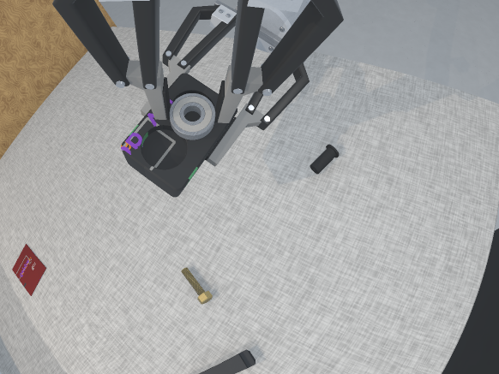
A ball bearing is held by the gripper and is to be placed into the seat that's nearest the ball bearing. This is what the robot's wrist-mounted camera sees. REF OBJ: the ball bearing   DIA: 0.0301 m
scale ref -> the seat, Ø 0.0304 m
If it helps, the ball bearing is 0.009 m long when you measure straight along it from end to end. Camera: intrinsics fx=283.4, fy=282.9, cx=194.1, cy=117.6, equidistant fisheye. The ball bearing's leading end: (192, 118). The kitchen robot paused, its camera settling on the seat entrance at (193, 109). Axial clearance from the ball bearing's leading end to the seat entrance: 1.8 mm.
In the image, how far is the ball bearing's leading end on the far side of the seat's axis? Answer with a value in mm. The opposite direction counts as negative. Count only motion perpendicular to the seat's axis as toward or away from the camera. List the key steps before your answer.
Leading end at (192, 118), seat at (193, 109)
Gap along the axis ≈ 1.8 mm
Pushed straight in, it lands at (192, 119)
Its miss has a component of 10.1 px toward the camera
Scale that way ≈ 1.33 px/mm
Offset = 10.1 / 1.33 = 7.6 mm
Answer: -7.6
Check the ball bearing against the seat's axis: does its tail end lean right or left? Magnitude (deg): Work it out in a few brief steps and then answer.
Leading end at (192, 118)
10 mm back along its center line: (192, 112)
If it were straight, that would be at (194, 113)
The difference has a component of 1.6 px left
At about 1.55 px/mm, that's 1.6 / 1.55 = 1.0 mm
Its tail end leans asin(1.0 / 10) = 6° that way, so its leading end points right
Answer: left, 6°
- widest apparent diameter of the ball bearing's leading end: 44 px
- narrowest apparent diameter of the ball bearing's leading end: 41 px
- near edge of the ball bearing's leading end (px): (186, 139)
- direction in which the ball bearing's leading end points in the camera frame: [-0.01, 0.39, 0.92]
